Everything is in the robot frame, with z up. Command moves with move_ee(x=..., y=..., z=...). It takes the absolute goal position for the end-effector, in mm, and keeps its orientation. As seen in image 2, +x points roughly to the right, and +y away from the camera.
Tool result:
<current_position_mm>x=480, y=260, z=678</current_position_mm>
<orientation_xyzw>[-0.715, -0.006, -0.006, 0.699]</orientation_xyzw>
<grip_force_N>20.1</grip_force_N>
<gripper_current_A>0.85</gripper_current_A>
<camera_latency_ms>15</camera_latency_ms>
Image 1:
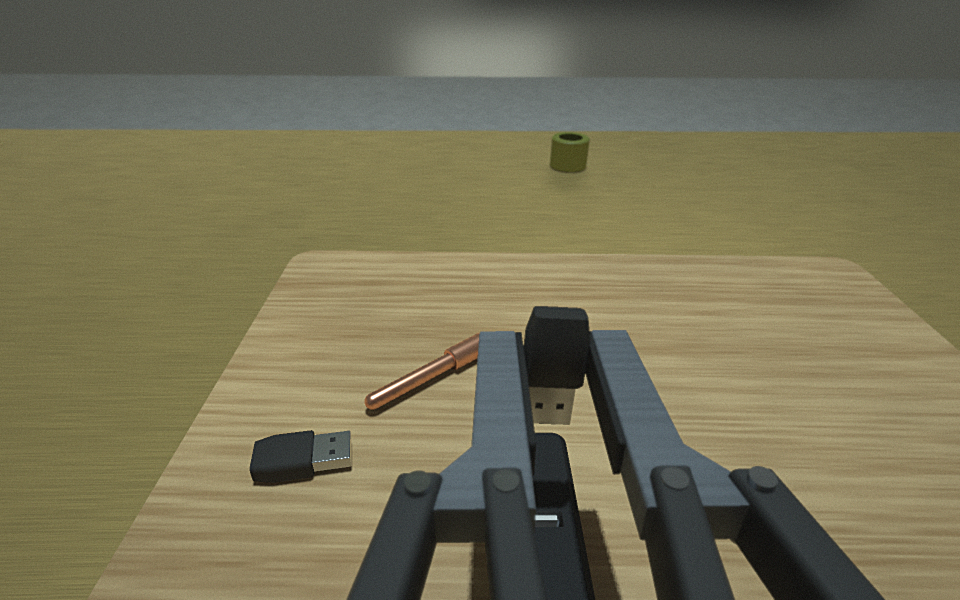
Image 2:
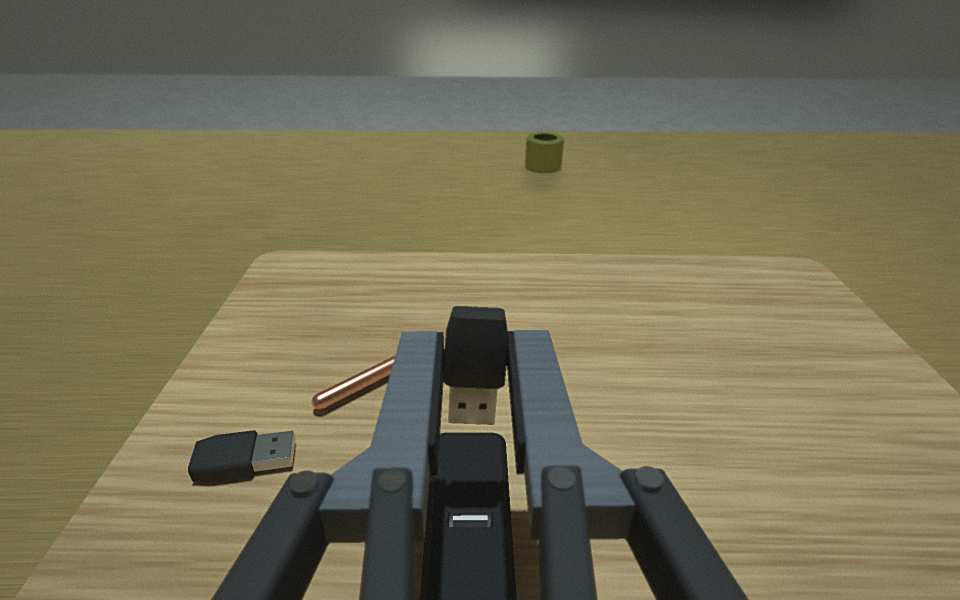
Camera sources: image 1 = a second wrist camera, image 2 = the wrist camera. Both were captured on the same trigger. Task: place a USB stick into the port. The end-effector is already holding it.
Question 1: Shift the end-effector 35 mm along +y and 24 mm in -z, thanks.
move_ee(x=480, y=295, z=654)

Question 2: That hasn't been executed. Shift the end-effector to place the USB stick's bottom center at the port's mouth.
move_ee(x=480, y=251, z=648)
